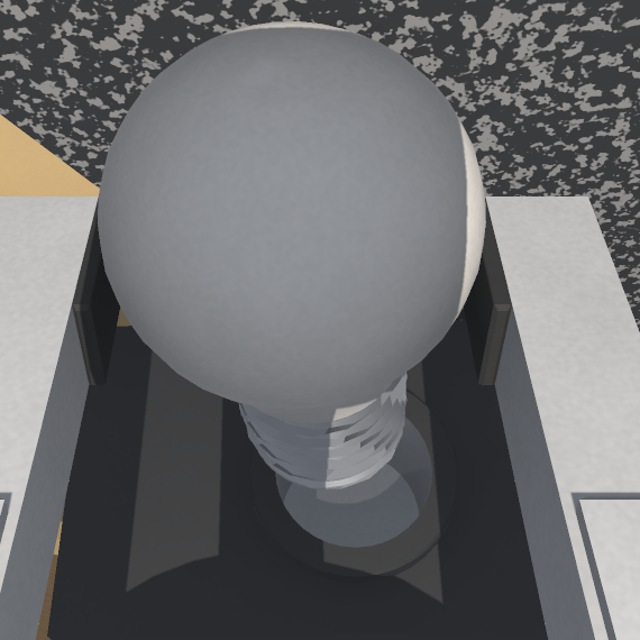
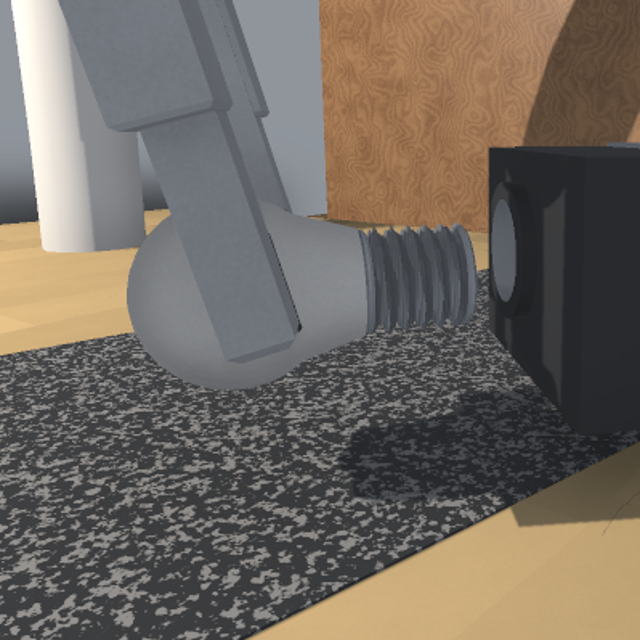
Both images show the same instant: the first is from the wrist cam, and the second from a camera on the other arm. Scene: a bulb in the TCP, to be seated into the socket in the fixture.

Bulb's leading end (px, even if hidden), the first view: (326, 416)
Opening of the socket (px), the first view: (353, 468)
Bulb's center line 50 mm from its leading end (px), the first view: (295, 237)
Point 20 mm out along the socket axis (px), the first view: (356, 421)
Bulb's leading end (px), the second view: (464, 273)
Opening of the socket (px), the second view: (503, 250)
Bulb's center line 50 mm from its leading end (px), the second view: (253, 290)
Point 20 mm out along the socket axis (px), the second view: (425, 253)
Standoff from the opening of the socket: 0.011 m
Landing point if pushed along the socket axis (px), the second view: (507, 271)
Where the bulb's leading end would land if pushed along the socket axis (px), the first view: (326, 442)
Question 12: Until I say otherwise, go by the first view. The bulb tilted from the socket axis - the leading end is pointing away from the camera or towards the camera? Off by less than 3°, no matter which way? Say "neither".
neither
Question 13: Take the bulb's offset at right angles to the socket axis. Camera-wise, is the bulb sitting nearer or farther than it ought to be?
farther
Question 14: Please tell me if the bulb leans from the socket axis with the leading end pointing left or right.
Right
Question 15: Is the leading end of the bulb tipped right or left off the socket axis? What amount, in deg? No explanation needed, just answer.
Right, 4.3°
